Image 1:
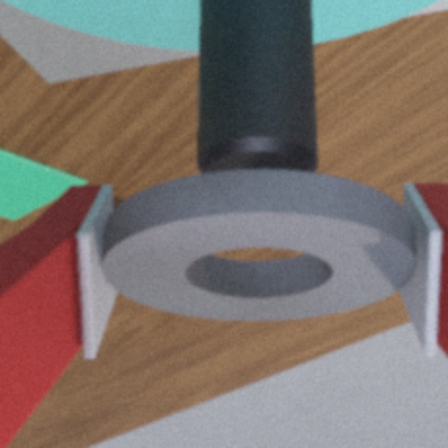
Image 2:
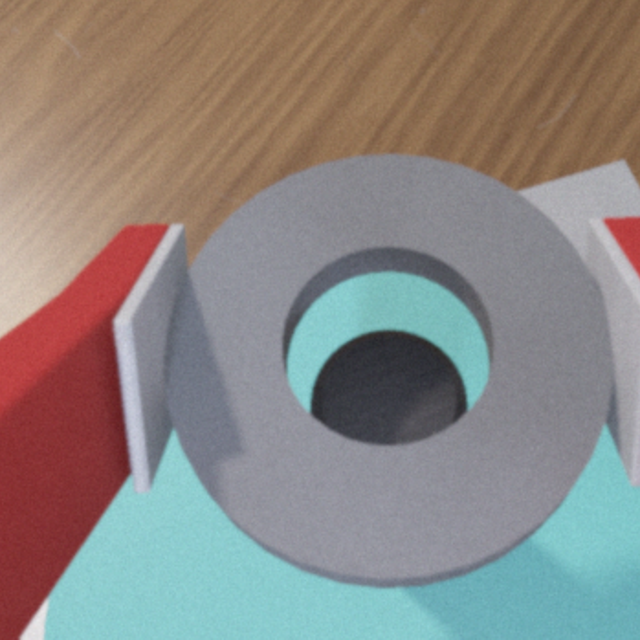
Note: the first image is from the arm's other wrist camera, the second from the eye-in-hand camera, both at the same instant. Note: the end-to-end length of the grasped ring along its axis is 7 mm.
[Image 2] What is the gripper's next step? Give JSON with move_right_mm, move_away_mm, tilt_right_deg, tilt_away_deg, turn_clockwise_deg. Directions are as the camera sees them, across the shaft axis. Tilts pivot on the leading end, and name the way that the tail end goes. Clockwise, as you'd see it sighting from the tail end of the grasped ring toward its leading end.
{"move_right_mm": 0.0, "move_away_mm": -0.9, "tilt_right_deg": 0, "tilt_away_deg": 0, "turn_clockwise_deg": 0}
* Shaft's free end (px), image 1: [257, 174]
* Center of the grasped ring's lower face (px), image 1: [258, 235]
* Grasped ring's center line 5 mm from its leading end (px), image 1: [258, 262]
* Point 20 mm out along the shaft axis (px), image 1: [258, 280]
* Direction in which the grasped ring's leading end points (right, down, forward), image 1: [0.00, -0.91, 0.41]
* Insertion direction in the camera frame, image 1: [0.00, -0.91, 0.41]
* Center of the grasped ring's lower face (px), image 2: [388, 362]
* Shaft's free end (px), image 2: [388, 398]
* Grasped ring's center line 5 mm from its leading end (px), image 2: [387, 347]
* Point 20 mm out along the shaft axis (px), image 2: [387, 343]
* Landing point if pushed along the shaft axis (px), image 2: [388, 392]
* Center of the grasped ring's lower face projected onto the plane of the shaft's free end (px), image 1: [257, 176]
